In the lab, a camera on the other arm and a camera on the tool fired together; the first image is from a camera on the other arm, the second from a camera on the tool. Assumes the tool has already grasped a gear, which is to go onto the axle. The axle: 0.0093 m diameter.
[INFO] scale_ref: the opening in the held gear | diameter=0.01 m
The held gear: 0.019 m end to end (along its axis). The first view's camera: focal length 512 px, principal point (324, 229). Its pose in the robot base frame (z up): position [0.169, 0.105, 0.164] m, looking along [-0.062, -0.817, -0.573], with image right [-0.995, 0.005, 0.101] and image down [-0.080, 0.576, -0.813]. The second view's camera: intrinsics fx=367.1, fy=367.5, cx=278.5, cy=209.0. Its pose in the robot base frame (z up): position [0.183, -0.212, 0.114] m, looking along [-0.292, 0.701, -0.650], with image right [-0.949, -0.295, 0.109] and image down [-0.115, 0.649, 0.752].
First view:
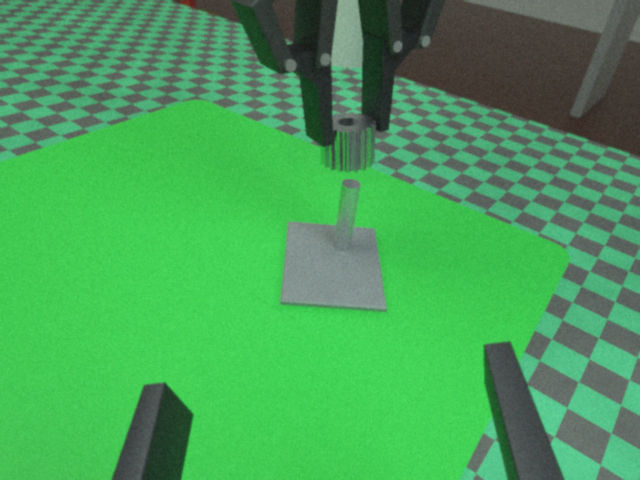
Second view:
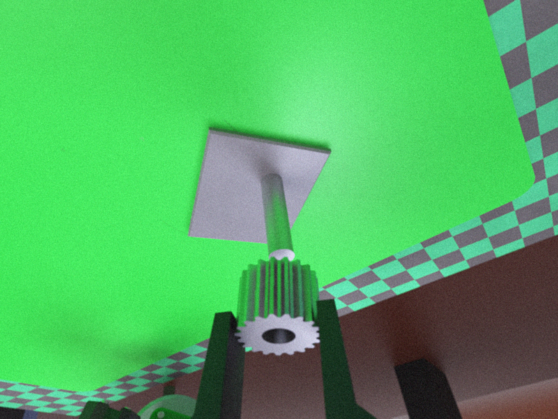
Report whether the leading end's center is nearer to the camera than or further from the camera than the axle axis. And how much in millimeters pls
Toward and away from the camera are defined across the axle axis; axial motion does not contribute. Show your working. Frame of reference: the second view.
The second view: leading end at (278, 280), axle at (281, 256)
The first view: leading end at (347, 160), axle at (351, 183)
Let g be the gap along the axis, d the offset away from the second view's camera, and s the offset to the right in the second view
s ≈ -2.0 mm
In the second view it looks 7.5 mm out along the axis: 0.84 g + 0.55 d + 0.01 s = 7.5
In the first view it looks 10.4 mm out along the axis: 0.87 g - 0.43 d + 0.23 s = 10.4
Solving: g = 11.0 mm, d = -3.1 mm
Final answer: Nearer, 3.1 mm
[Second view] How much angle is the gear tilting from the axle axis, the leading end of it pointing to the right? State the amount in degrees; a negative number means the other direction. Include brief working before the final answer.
Leading end at (278, 280)
10 mm back along its center line: (278, 307)
If it were straight, that would be at (282, 308)
The difference has a component of 3.3 px to the left
At about 3.23 px/mm, that's 3.3 / 3.23 = 1.0 mm
Its rear end leans asin(1.0 / 10) = 6° that way, so its leading end points to the right
Final answer: 6
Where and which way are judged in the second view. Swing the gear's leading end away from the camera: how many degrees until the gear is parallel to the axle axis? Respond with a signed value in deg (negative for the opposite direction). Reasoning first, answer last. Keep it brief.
Leading end at (278, 280)
10 mm back along its center line: (278, 307)
If it were straight, that would be at (282, 308)
The difference has a component of 1.2 px nearer to the camera
At about 1.45 px/mm, that's 1.2 / 1.45 = 0.8 mm
Its rear end leans asin(0.8 / 10) = 5° that way, so its leading end points further from the camera
Final answer: -5
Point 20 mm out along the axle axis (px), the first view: (357, 146)
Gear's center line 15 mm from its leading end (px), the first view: (347, 130)
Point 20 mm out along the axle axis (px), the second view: (288, 309)
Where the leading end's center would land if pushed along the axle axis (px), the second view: (275, 252)
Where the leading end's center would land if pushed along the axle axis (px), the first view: (345, 180)
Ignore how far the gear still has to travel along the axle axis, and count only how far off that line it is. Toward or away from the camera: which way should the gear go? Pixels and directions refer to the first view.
Toward the camera
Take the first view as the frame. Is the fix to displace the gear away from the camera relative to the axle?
No
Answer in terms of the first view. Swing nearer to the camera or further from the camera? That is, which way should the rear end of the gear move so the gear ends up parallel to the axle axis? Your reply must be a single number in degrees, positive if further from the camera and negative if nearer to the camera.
-1
